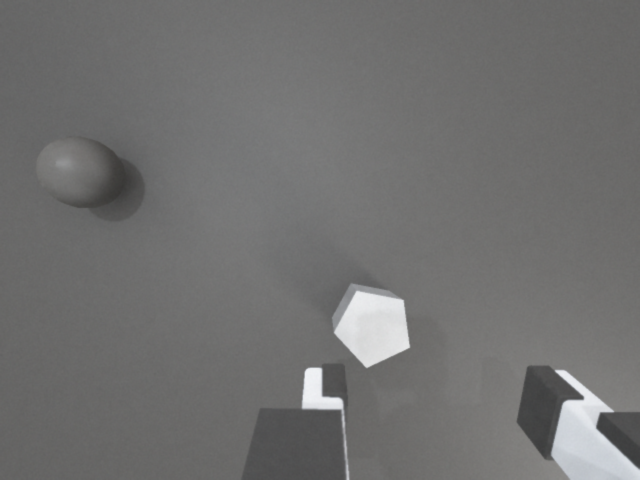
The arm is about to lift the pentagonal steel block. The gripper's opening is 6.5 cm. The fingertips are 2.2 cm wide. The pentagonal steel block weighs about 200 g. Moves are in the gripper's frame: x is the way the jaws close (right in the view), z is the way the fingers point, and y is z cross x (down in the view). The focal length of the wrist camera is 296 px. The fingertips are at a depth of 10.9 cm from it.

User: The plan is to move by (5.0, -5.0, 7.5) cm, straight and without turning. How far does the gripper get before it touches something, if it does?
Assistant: About 4.6 cm

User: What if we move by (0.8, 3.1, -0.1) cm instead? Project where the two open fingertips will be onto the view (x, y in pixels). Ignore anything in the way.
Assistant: (363, 462) and (531, 464)

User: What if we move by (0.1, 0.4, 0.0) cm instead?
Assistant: (347, 401) and (523, 403)

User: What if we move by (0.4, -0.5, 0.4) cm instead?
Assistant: (353, 372) and (525, 374)

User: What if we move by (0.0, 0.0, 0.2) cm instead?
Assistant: (343, 388) and (517, 390)

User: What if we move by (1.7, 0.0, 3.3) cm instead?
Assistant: (374, 342) and (511, 343)

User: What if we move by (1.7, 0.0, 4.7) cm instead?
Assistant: (371, 326) and (495, 327)
